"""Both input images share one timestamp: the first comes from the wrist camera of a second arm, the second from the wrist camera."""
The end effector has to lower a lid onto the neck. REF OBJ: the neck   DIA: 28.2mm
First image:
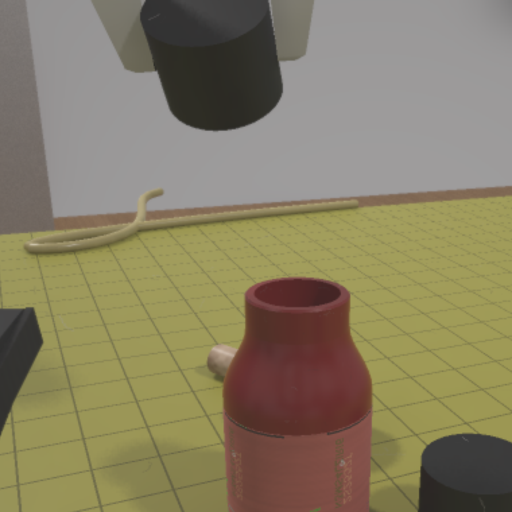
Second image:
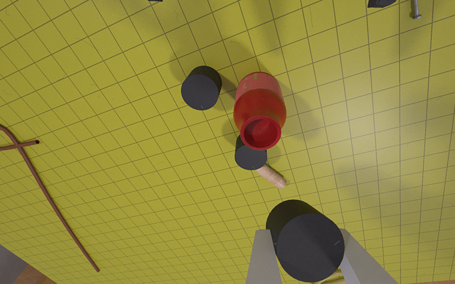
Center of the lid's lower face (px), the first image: (225, 92)
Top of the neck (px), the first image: (297, 292)
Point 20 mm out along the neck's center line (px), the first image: (297, 218)
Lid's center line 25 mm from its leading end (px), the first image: (205, 12)
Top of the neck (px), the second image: (260, 134)
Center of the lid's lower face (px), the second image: (293, 227)
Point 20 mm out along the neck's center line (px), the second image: (261, 151)
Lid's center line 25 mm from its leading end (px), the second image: (309, 246)
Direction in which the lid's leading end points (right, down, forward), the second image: [-0.04, 0.01, 1.00]
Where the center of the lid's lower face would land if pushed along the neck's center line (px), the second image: (283, 172)
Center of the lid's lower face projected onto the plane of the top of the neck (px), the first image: (232, 256)
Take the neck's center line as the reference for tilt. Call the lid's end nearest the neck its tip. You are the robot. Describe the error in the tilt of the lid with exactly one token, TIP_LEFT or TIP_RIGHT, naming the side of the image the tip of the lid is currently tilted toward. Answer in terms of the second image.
TIP_LEFT
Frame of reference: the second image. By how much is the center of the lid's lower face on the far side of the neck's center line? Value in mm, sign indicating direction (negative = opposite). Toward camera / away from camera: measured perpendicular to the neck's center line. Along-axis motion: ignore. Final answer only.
36.5
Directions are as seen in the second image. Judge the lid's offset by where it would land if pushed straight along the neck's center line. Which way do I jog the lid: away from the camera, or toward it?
toward
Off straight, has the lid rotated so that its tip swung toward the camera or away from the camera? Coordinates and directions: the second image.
Away from the camera
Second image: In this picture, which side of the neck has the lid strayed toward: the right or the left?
It has strayed toward the right.
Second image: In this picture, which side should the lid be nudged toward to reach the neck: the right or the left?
It should be nudged toward the left.
